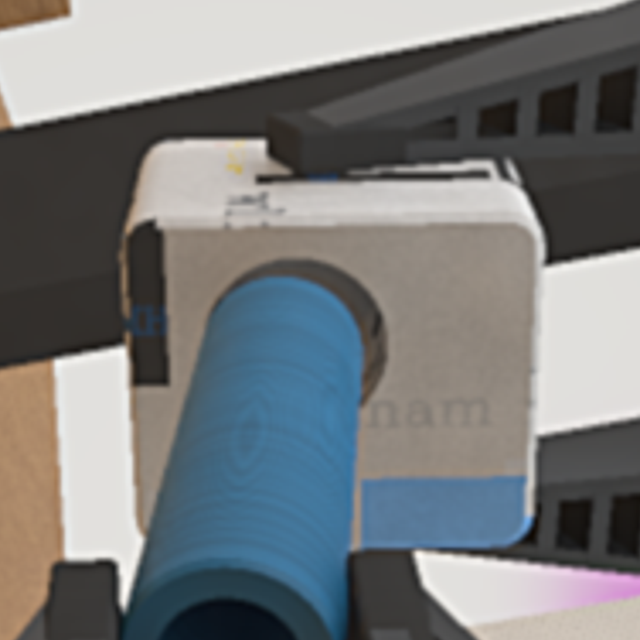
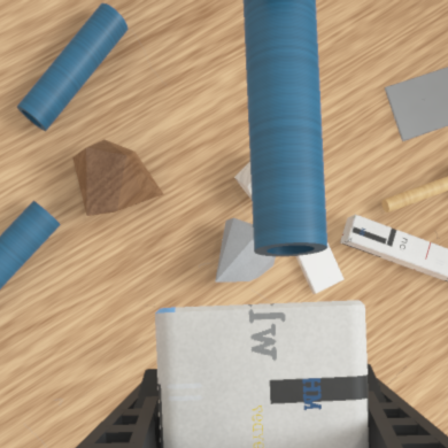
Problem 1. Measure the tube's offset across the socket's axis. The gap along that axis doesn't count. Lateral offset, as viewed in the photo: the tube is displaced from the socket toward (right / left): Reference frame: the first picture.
Left
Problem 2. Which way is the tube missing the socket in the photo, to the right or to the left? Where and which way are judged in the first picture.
It's missing it to the left.
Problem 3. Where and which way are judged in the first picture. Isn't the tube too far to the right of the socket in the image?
No
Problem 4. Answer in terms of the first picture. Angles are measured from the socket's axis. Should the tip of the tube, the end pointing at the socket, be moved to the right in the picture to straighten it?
No
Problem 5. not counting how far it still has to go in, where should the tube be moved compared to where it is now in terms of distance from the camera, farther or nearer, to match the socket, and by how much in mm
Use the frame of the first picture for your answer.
farther, 4.2 mm
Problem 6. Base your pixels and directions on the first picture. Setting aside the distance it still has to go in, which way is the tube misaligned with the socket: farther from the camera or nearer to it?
Nearer
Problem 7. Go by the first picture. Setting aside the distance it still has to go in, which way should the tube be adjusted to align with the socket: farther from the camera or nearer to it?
Farther
